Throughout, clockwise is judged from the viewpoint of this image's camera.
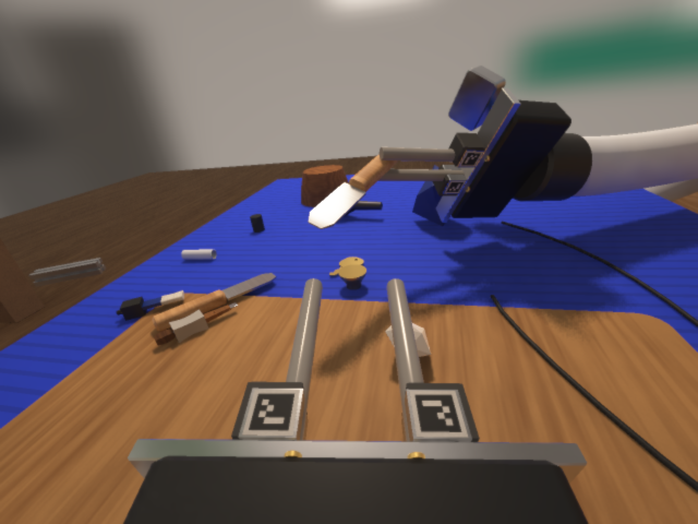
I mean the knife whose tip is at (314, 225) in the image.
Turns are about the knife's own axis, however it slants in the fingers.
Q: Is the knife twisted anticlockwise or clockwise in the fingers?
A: anticlockwise
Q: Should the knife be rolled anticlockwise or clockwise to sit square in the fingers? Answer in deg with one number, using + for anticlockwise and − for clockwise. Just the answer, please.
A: -8
